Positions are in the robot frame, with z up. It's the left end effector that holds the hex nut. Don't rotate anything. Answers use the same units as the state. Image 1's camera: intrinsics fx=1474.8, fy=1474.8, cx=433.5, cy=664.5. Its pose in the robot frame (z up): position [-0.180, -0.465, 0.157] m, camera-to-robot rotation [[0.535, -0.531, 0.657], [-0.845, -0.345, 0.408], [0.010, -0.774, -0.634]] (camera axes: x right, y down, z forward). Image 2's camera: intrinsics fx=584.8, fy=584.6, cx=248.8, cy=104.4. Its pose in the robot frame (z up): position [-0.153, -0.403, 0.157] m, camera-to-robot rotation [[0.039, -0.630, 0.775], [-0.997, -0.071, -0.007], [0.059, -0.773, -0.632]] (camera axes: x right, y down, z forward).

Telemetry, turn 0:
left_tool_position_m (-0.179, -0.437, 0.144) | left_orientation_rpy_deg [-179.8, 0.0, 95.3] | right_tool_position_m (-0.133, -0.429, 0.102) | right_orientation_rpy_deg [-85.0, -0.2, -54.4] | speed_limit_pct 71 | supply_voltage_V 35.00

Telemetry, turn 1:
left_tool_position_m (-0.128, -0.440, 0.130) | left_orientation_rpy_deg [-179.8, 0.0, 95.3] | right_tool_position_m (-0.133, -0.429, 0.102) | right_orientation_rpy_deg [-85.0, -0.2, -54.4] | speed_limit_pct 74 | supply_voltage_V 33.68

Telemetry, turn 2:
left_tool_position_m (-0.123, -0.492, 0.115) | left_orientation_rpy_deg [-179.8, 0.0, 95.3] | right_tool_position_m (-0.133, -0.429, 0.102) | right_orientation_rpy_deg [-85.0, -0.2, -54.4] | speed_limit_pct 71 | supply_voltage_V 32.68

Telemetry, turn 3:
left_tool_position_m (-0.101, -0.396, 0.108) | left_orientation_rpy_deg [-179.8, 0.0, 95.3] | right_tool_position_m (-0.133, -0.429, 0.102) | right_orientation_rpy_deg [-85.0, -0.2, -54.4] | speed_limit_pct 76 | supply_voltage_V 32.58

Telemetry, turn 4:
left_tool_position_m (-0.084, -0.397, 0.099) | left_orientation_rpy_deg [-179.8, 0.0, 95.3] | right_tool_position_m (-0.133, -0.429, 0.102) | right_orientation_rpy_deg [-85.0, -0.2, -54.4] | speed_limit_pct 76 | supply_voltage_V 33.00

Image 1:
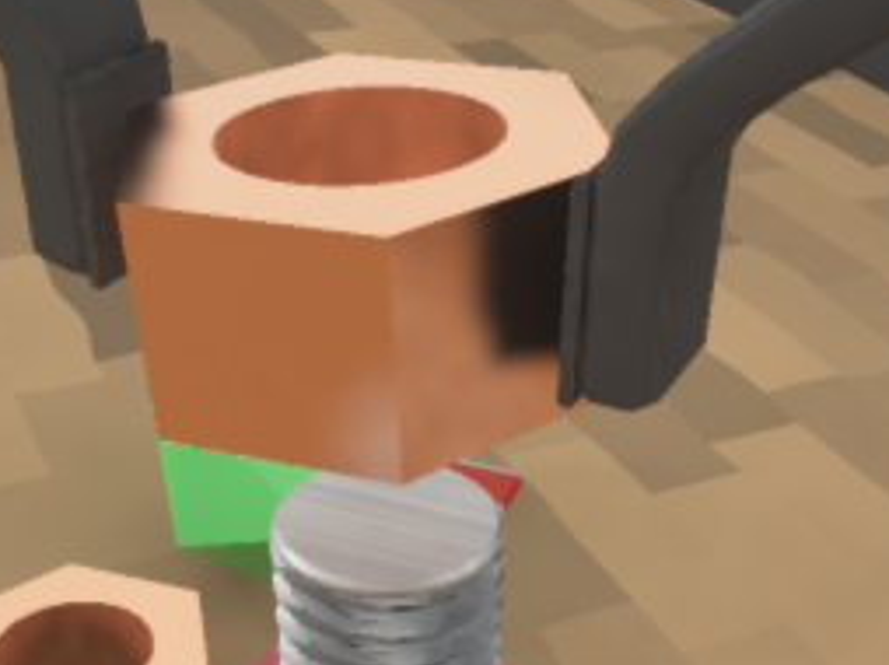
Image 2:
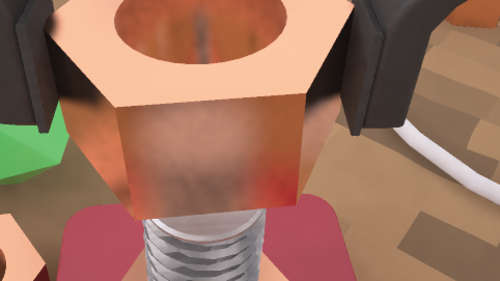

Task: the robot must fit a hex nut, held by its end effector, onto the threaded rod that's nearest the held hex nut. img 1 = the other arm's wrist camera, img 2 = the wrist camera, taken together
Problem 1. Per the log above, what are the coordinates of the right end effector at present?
(-0.133, -0.429, 0.102)
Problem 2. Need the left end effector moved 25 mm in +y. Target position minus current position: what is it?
(0.000, 0.025, 0.000)
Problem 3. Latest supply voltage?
33.00 V
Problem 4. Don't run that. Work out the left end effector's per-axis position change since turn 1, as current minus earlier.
(0.044, 0.043, -0.031)
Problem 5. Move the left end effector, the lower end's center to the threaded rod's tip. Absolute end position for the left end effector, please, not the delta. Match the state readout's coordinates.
(-0.082, -0.397, 0.081)
